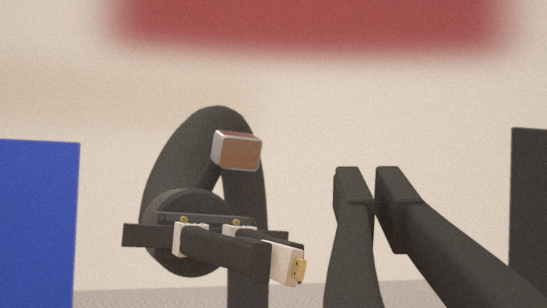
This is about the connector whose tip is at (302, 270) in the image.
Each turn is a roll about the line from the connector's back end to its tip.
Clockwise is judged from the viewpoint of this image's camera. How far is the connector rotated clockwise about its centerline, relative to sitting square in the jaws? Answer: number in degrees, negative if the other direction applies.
9.0

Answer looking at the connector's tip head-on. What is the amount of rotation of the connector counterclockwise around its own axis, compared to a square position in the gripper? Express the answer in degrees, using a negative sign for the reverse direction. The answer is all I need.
-9.0

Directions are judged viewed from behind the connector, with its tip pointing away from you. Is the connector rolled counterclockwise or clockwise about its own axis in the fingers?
counterclockwise
